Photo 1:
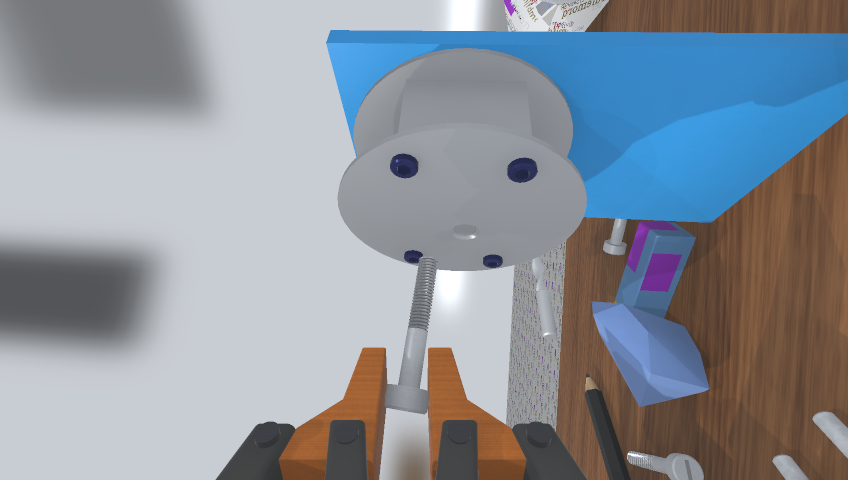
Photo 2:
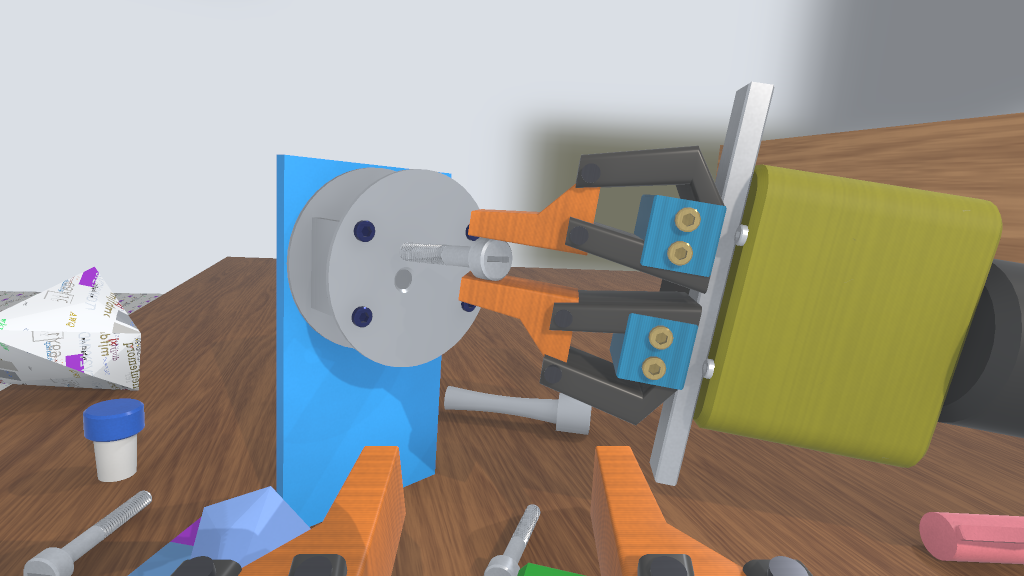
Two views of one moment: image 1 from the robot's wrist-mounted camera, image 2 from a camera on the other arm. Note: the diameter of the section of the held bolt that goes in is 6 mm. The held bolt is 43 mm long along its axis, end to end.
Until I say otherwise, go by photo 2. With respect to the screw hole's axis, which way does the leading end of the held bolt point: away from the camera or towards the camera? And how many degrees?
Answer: Away, 4 deg
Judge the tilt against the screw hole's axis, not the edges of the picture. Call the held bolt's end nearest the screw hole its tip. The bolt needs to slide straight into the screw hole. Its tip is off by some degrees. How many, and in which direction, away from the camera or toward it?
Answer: 4 degrees, away from the camera.
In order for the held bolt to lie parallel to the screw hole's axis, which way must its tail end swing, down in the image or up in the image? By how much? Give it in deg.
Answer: Down, 4 deg
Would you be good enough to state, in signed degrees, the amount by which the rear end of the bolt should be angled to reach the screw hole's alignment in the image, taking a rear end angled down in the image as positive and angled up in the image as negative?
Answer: +4°
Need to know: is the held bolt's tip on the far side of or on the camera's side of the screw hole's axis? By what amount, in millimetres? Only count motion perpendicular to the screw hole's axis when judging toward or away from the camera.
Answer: Camera's side, 7.6 mm
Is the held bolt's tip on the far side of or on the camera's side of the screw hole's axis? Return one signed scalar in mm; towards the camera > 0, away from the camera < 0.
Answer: +7.6
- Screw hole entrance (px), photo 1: (464, 232)
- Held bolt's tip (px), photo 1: (428, 259)
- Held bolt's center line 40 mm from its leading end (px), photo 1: (406, 399)
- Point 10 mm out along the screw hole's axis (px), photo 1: (464, 261)
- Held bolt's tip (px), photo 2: (406, 251)
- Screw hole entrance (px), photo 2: (405, 279)
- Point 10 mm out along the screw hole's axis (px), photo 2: (423, 284)
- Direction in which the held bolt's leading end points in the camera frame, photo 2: [-0.70, -0.09, 0.71]
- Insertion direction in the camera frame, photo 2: [-0.73, -0.17, 0.66]
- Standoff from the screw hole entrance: 7.4 mm
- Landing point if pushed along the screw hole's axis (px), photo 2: (393, 248)
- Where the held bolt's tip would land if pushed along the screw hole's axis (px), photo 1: (430, 239)
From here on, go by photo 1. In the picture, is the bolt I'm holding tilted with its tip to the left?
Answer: No
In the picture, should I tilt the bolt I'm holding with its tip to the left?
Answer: Yes
